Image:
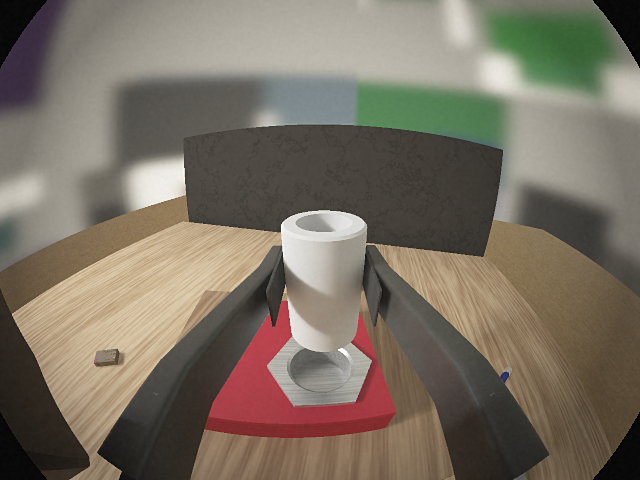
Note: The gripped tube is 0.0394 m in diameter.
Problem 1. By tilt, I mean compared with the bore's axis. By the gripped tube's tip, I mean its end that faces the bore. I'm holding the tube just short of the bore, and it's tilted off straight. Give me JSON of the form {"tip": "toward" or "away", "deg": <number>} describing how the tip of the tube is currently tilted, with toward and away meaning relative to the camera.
{"tip": "away", "deg": 3}
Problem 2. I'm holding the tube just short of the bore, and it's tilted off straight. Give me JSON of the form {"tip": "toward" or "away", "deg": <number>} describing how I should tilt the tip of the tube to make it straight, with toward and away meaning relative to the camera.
{"tip": "toward", "deg": 3}
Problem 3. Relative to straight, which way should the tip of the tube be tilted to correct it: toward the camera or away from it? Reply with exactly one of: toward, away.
toward
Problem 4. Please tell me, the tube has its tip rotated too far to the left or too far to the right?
Too far to the right.
